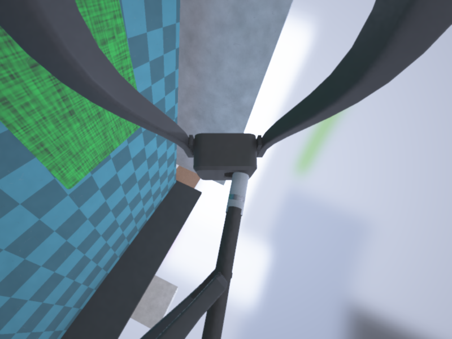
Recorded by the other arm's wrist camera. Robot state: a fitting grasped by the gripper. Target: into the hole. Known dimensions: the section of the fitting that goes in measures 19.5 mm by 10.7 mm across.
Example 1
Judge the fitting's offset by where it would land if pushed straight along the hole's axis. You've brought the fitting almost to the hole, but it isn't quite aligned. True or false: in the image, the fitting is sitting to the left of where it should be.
False
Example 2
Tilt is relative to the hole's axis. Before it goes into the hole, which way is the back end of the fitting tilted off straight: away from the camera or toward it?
The back end is tilted 6° toward the camera.
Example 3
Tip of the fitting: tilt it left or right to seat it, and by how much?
Left by 11°
